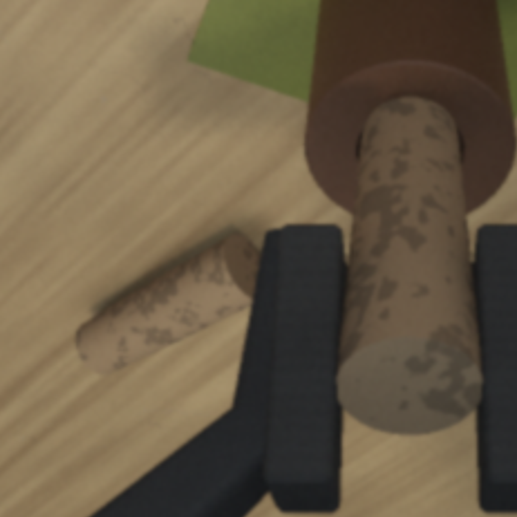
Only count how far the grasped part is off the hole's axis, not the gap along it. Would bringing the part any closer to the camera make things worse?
Yes
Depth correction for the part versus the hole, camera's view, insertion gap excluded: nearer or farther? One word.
farther
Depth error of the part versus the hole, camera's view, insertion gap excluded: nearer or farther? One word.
nearer
